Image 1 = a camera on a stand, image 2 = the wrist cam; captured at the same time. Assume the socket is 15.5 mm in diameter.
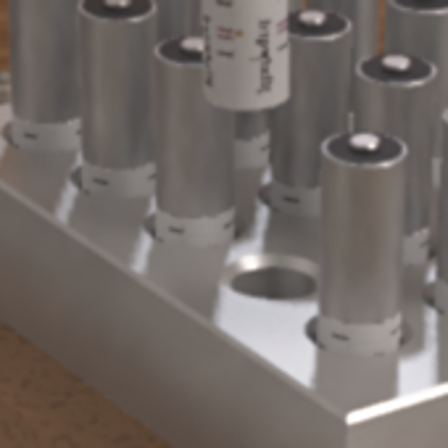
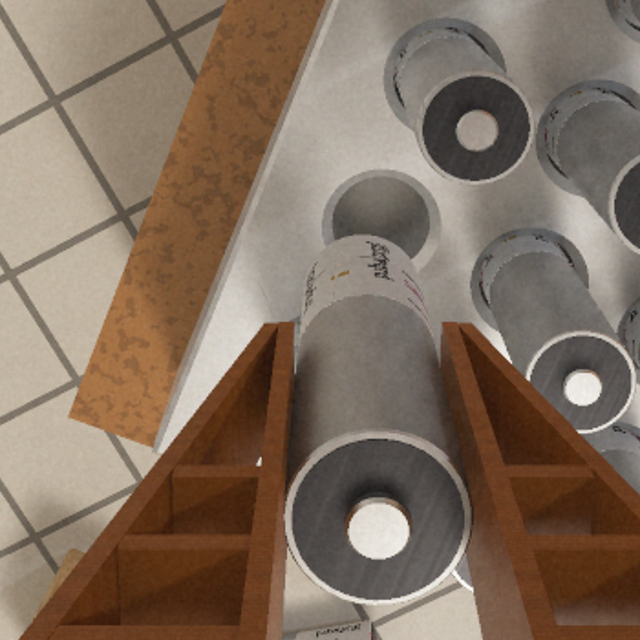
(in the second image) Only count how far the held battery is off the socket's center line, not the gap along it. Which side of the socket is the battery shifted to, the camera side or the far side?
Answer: The camera side, 4 mm.
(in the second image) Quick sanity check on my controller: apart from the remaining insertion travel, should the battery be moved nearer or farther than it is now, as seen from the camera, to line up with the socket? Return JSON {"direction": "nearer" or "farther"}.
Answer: {"direction": "farther"}
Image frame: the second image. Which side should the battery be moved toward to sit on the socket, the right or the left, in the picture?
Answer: right
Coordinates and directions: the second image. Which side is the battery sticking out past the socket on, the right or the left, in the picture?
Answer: left
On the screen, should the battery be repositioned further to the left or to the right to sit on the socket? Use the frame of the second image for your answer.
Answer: It should be repositioned further to the right.
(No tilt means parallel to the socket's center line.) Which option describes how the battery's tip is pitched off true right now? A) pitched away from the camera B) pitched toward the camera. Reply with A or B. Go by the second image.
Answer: A
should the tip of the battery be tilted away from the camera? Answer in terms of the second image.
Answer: no
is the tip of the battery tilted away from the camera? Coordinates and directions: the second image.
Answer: yes
